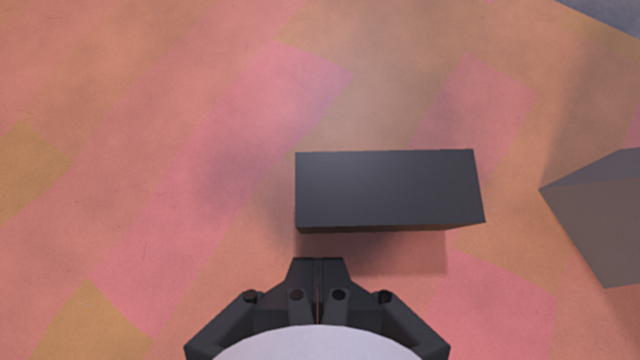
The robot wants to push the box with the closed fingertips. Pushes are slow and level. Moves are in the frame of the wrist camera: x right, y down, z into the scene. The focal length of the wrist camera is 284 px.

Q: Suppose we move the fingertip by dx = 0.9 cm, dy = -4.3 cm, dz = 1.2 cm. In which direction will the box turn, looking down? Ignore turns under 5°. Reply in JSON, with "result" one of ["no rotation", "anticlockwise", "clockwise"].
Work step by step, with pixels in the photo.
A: The push goes from (317, 269) to (337, 165).
In the photo, it goes mostly up.
The center of mass is at (378, 195). Projected to the push's height, it's at (374, 199).
The push's line passes left of the center of mass.
Pushing up, left of the center of mass, turns it clockwise.
Answer: {"result": "clockwise"}

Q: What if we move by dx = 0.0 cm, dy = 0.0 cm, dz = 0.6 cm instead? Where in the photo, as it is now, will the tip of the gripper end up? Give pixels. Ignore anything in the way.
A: (317, 265)
